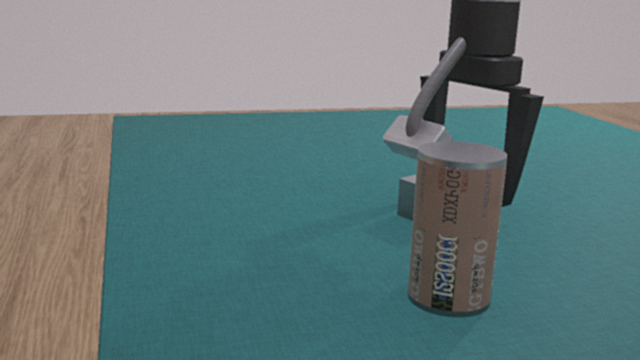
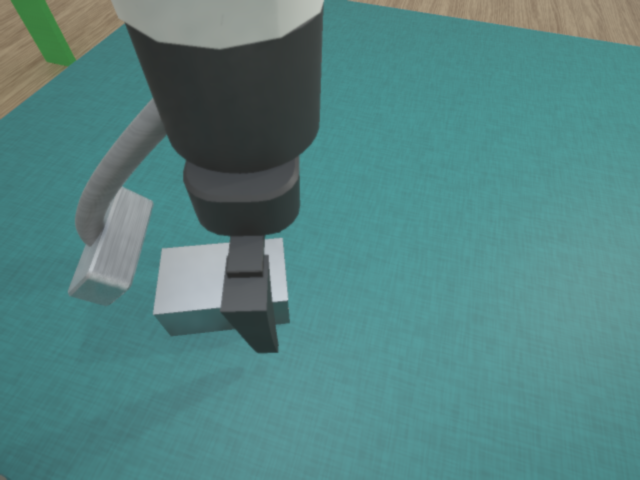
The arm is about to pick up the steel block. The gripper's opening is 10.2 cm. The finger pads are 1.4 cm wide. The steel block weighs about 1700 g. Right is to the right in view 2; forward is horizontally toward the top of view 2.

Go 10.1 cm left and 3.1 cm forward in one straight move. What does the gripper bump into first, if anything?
The steel block
